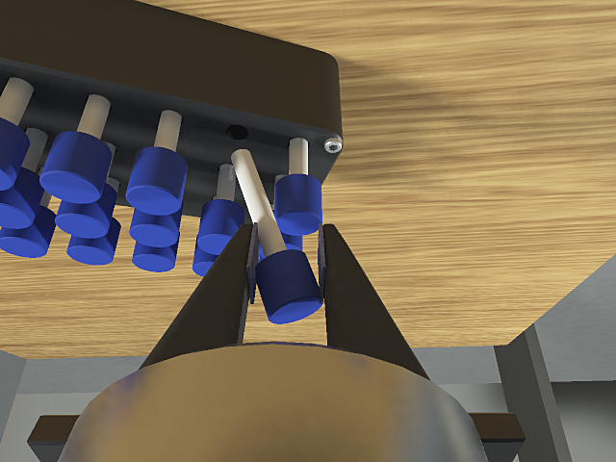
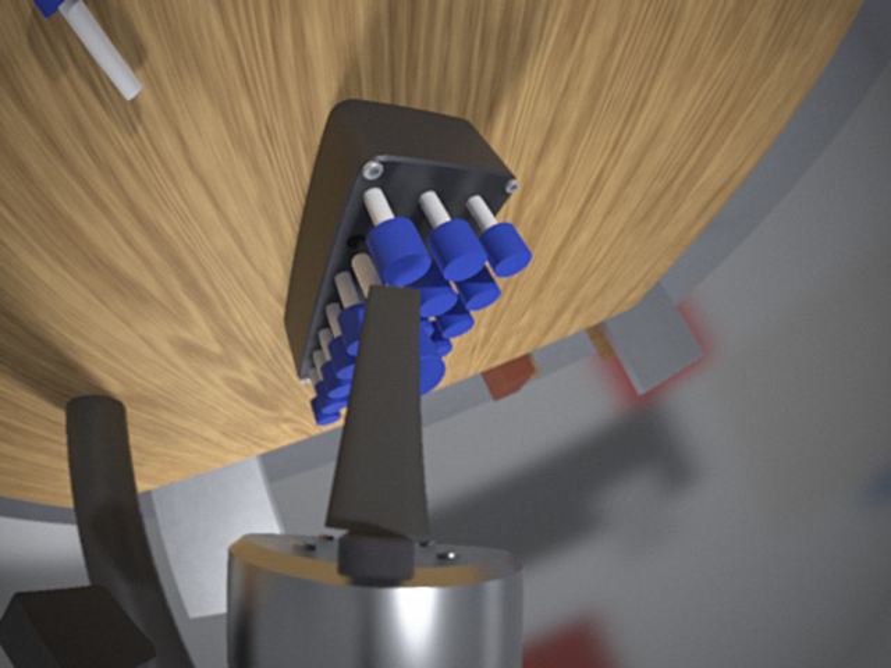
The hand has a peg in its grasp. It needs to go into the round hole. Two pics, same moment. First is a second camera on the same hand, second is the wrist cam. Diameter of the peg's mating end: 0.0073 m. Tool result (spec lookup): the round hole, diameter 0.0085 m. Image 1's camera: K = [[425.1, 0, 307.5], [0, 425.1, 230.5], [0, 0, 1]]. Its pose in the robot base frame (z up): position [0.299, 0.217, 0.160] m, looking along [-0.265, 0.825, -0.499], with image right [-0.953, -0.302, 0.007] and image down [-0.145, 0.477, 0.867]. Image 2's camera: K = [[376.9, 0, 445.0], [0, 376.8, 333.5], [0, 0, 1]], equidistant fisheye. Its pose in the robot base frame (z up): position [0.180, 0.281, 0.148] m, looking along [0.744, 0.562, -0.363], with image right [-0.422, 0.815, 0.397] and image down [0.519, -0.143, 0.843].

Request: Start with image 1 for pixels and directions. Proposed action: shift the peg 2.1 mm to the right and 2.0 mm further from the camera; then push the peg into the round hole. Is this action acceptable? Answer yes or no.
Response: No. That move goes the wrong way. Swing the peg's back end 19° to the left and 5° further from the camera, pivoting on its leading end. Shift the peg 2.1 mm to the left and 2.0 mm further from the camera. Then guide it straight in.
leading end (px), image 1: (240, 156)
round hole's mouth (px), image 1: (237, 132)
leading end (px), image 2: (361, 261)
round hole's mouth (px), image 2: (356, 241)
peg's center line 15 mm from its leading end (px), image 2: (370, 282)
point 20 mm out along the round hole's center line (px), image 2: (370, 278)
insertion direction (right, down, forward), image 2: [-0.40, -0.84, 0.36]
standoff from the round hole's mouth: 12.9 mm
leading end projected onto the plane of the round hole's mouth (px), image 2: (352, 238)
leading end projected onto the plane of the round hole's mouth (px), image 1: (243, 129)
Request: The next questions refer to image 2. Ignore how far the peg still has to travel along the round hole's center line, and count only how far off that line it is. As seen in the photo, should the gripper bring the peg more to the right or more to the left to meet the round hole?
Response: It should bring it more to the right.
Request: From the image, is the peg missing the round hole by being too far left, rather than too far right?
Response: Yes
